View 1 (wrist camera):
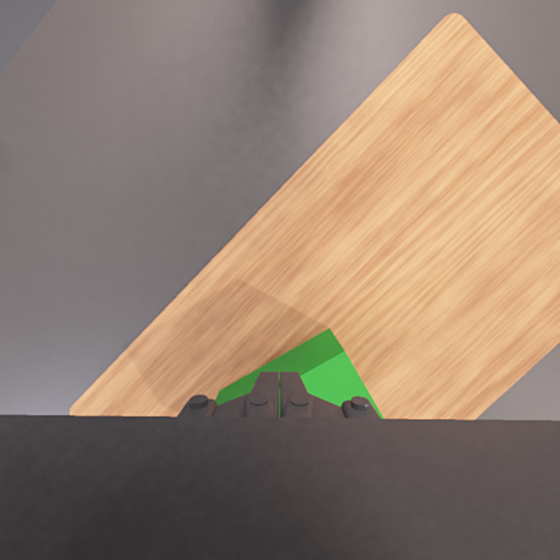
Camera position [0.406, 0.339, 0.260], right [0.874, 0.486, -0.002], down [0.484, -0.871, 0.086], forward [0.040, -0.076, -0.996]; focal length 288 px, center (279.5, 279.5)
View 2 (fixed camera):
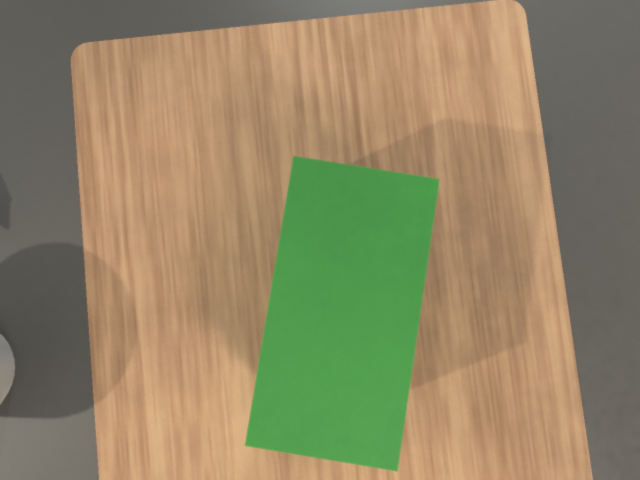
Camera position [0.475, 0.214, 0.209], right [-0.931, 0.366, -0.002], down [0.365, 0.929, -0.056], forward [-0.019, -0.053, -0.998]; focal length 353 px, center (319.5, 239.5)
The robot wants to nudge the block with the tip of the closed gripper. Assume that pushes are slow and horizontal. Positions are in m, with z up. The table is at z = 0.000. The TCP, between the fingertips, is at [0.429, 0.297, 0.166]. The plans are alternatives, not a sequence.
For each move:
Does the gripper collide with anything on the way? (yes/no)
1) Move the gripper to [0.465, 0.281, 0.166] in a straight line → no
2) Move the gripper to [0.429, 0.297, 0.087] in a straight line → no
